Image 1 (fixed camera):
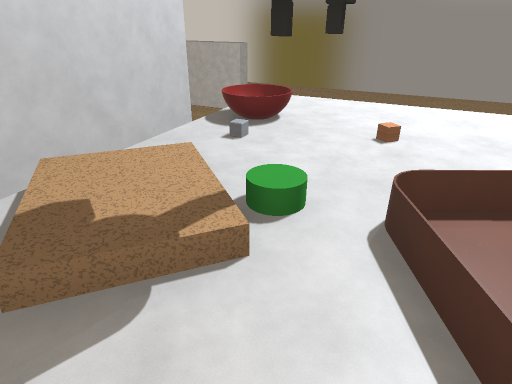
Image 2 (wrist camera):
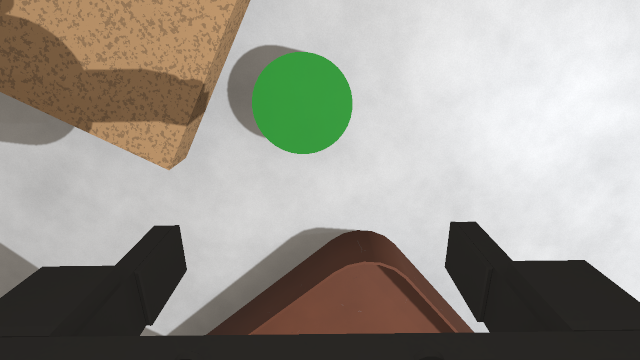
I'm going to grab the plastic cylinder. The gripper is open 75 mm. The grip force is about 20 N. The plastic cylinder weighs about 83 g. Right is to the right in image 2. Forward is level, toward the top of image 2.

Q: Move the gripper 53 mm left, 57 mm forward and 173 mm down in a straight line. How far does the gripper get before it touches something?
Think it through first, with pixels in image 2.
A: Path of the gripper's tip: (315, 246) to (242, 47)
Height above the table: 161 mm to -11 mm
After 145 mm, a finger hits the box at (188, 82).
Answer: About 145 mm
